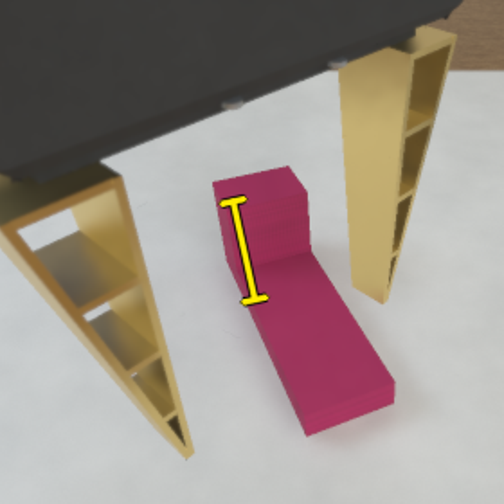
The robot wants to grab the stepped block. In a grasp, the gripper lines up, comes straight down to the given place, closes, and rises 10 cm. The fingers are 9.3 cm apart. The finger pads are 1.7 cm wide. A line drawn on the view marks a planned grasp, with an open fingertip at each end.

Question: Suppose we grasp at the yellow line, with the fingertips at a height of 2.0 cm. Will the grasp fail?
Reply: No
